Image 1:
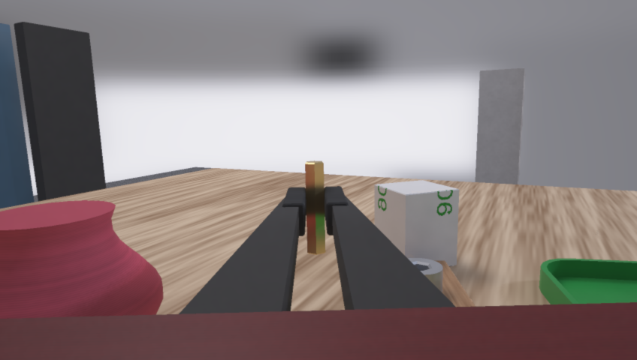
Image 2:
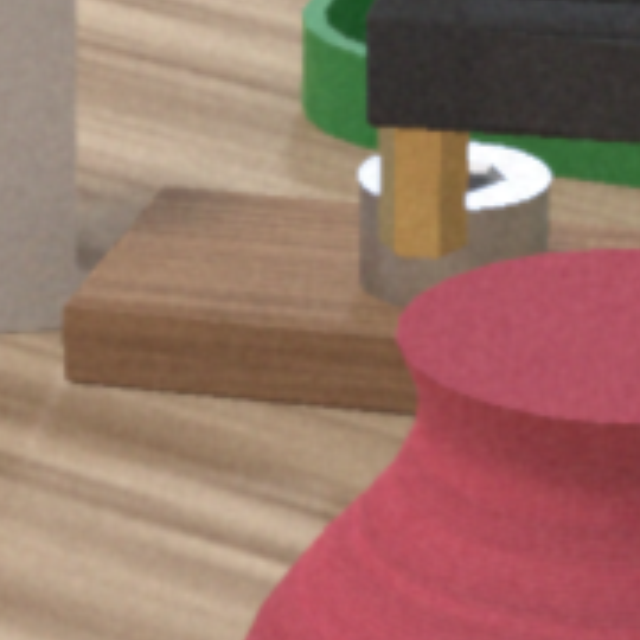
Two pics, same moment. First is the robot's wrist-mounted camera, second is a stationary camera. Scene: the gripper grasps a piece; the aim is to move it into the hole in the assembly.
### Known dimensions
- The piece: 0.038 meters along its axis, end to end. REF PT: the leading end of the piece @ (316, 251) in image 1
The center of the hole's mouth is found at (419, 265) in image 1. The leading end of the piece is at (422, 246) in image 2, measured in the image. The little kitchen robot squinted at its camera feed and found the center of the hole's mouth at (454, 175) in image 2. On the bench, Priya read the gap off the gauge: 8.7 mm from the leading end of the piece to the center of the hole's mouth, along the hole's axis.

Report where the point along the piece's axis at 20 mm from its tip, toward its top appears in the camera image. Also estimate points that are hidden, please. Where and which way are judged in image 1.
(315, 204)

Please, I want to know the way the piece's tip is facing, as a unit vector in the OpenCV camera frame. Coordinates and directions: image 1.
[0.02, 0.99, 0.16]

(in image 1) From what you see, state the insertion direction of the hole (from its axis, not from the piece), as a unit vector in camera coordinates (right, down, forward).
[0.02, 0.99, 0.16]

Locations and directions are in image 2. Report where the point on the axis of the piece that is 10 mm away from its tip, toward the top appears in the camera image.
(423, 146)

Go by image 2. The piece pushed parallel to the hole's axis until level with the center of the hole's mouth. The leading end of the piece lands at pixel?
(421, 331)

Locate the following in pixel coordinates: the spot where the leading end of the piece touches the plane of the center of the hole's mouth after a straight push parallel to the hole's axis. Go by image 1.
(316, 271)

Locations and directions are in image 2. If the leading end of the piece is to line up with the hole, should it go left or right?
right

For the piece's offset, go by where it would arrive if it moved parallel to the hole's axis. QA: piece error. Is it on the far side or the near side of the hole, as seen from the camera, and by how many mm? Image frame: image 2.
Near side, 44.0 mm
